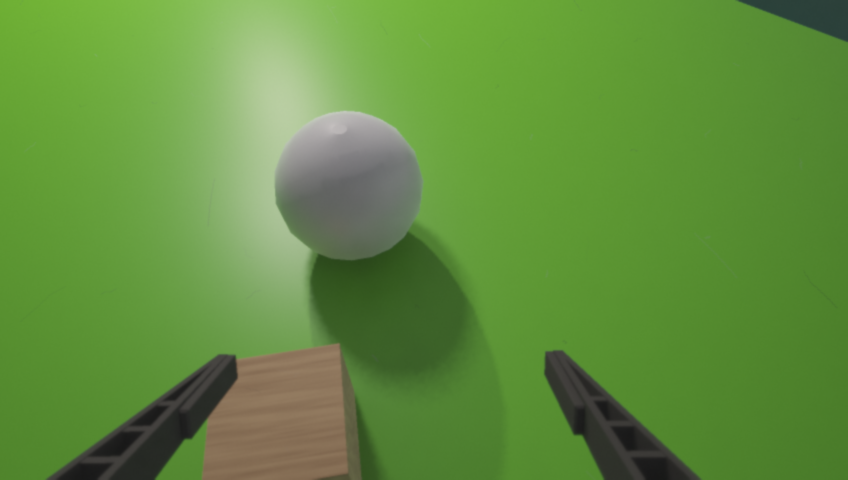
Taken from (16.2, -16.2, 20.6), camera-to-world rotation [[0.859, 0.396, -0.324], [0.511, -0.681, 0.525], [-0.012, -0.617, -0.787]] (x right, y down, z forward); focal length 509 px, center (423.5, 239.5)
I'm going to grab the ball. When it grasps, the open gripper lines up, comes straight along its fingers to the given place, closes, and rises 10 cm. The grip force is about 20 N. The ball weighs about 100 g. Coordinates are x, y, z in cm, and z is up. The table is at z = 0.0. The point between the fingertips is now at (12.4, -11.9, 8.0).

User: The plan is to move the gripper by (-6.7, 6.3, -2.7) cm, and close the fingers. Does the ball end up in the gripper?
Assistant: No.
